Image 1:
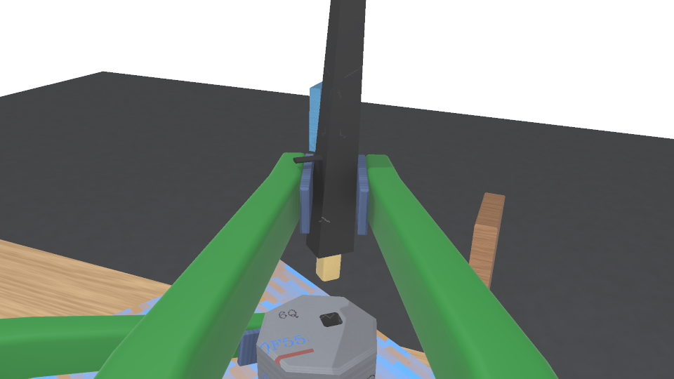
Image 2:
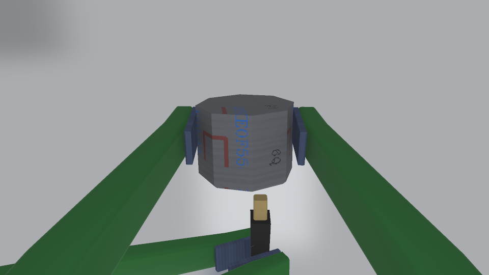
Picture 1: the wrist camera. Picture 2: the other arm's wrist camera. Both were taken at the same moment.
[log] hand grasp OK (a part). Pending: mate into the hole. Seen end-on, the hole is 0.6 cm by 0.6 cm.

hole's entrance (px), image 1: (331, 319)
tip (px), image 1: (327, 275)
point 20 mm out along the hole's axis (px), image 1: (332, 262)
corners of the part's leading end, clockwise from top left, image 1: (314, 272), (331, 268), (340, 278), (322, 282)
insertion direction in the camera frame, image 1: [-0.02, 0.91, 0.41]
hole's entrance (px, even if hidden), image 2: (250, 168)
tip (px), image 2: (260, 197)
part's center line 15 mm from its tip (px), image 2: (260, 228)
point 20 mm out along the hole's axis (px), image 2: (251, 212)
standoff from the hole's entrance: 13 mm
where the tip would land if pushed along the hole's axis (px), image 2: (260, 167)
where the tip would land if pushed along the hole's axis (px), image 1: (326, 311)
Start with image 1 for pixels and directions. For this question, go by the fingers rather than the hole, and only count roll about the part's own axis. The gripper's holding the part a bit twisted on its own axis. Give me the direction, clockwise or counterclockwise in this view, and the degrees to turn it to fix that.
Clockwise, 27°
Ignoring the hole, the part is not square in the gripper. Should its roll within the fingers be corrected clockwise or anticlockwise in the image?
Clockwise
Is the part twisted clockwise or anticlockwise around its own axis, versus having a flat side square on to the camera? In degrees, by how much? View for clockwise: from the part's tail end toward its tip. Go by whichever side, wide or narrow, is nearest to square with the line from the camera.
anticlockwise, 28°
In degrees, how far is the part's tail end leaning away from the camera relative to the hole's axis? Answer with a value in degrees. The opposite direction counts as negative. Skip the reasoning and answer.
1
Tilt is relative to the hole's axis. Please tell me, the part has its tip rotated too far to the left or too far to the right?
Too far to the left.
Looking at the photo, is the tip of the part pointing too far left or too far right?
It's pointing too far left.
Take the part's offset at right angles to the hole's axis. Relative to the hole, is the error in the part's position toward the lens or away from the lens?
Away from the lens
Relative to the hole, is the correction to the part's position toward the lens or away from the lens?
Toward the lens
